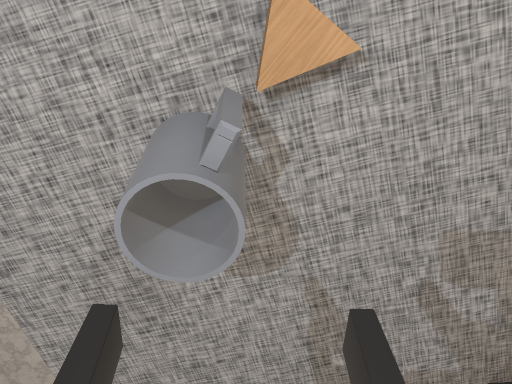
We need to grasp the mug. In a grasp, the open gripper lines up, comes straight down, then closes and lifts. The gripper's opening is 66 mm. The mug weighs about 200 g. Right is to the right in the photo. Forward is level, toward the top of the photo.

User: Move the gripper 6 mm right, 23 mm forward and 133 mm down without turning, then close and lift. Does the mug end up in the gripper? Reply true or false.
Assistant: false
